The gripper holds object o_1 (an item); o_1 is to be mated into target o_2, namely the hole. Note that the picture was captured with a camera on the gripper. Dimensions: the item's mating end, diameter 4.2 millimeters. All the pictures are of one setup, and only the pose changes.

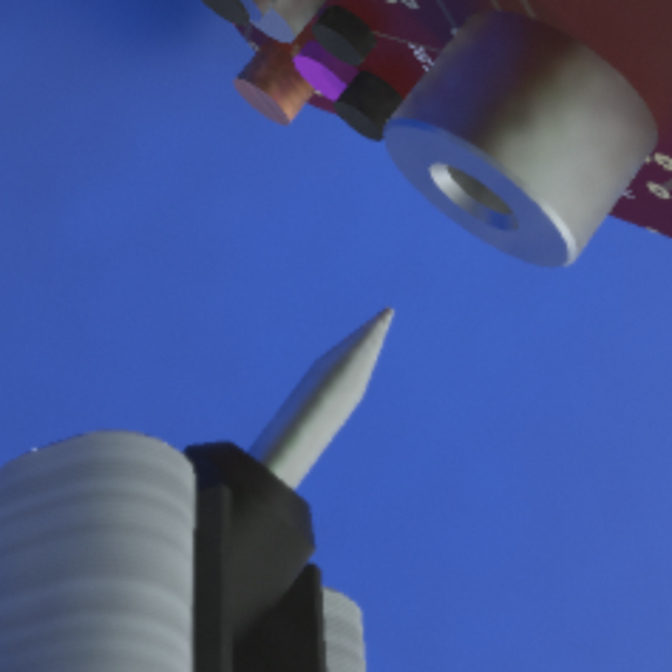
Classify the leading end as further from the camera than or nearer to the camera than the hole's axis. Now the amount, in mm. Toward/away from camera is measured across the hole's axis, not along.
0 mm

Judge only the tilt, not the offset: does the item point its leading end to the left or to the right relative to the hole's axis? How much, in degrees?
0°

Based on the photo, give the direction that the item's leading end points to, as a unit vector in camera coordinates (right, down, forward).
[0.62, -0.75, 0.25]

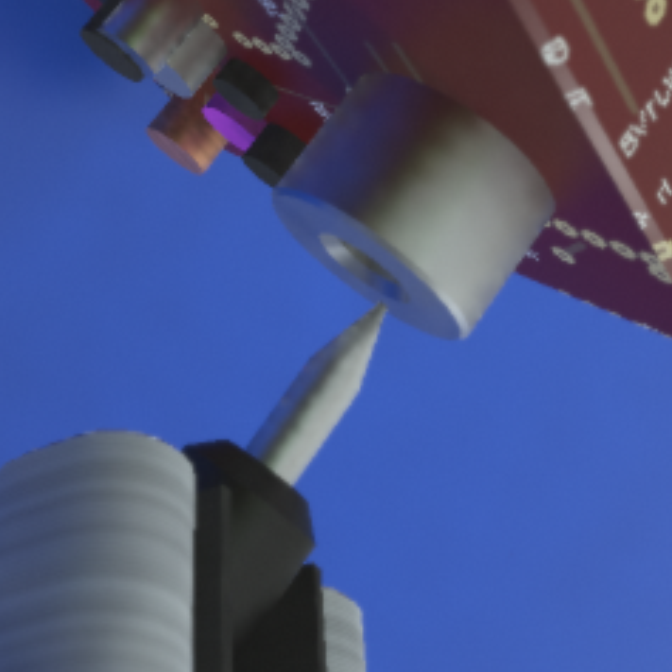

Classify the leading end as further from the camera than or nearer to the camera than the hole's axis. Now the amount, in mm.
further, 3 mm

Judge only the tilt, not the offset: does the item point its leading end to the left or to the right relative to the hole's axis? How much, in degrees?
left, 1°

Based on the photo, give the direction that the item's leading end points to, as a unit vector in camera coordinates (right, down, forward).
[0.60, -0.76, 0.26]

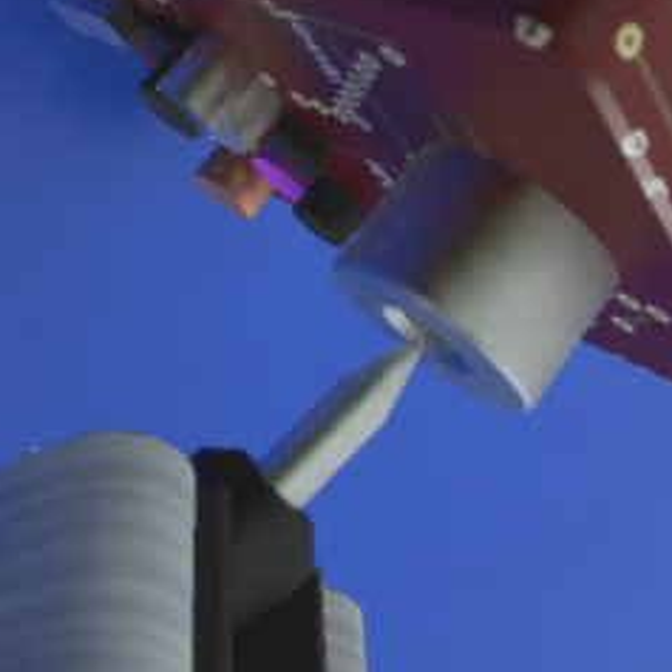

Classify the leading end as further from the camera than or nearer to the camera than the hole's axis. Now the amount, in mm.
nearer, 1 mm

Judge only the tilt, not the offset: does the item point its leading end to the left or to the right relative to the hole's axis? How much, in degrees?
right, 8°

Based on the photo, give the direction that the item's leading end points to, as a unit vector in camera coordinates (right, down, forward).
[0.72, -0.69, 0.10]

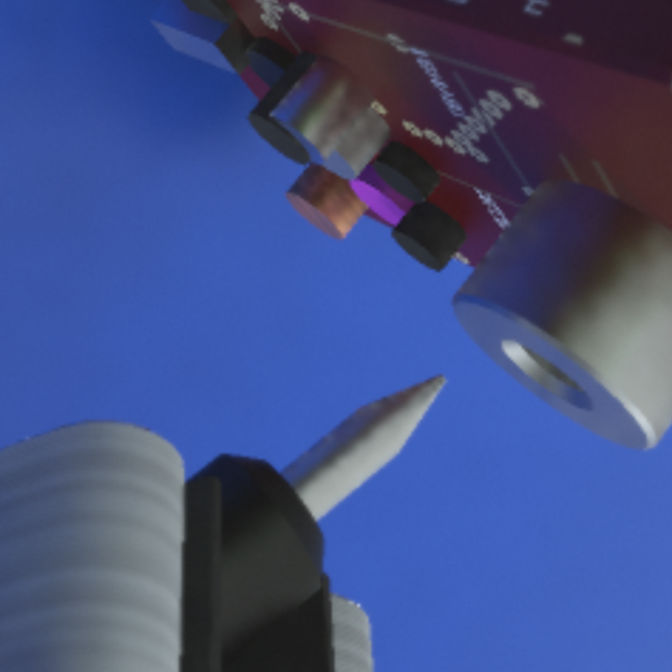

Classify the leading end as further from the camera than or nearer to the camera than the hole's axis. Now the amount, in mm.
further, 2 mm

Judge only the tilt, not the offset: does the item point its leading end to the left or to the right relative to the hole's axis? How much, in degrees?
right, 12°

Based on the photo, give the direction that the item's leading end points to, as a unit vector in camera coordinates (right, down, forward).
[0.79, -0.54, 0.30]

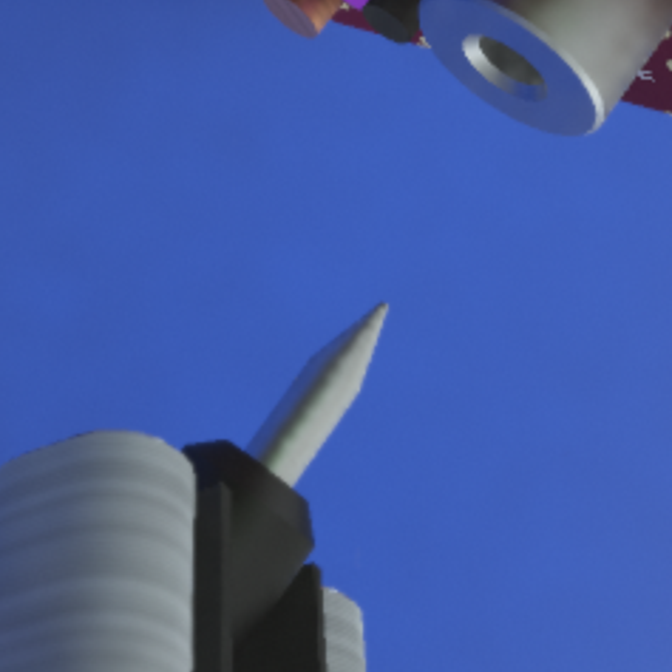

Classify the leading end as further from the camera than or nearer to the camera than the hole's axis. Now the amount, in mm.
nearer, 2 mm

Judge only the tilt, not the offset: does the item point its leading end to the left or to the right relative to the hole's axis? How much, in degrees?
left, 1°

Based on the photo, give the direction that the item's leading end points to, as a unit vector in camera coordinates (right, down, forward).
[0.60, -0.76, 0.24]

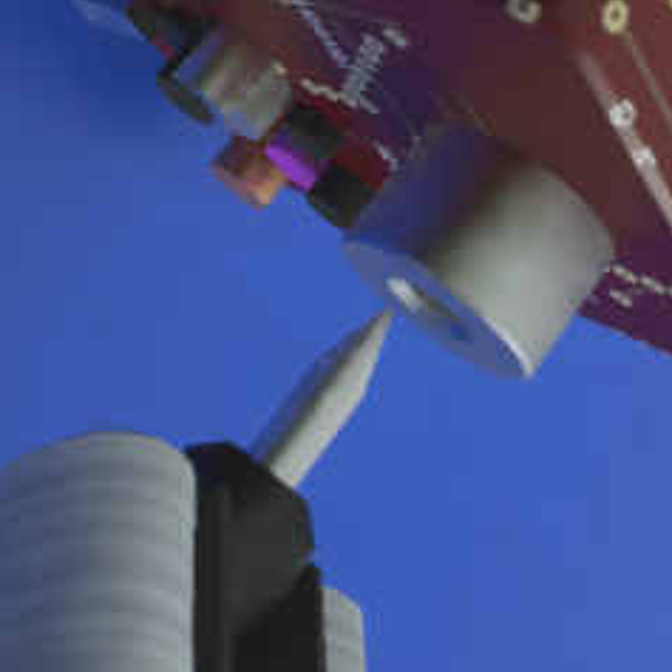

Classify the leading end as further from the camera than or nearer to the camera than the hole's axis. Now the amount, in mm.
nearer, 2 mm

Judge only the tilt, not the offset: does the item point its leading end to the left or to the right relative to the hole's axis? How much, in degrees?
0°

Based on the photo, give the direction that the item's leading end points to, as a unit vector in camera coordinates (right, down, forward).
[0.62, -0.75, 0.25]

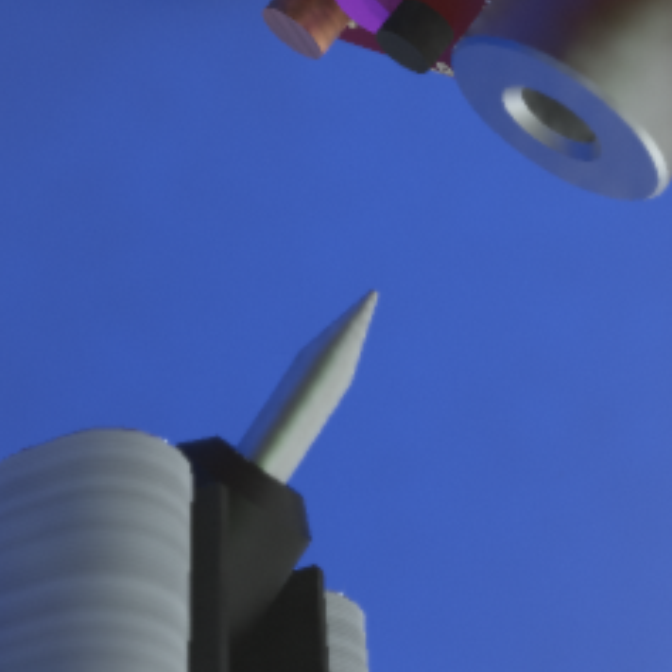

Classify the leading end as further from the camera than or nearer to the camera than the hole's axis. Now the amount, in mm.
further, 6 mm

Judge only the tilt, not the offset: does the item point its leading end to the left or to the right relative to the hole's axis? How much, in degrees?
left, 3°

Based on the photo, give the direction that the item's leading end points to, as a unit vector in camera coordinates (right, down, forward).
[0.57, -0.81, 0.17]

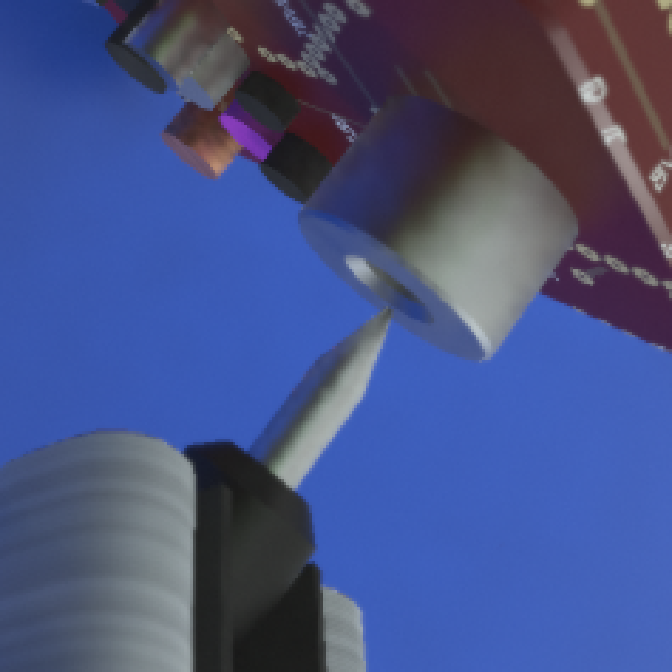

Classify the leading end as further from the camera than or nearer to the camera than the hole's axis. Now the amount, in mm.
further, 1 mm

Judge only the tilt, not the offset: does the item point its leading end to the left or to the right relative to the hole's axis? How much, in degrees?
0°

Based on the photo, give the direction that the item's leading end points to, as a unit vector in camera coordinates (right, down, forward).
[0.62, -0.75, 0.25]
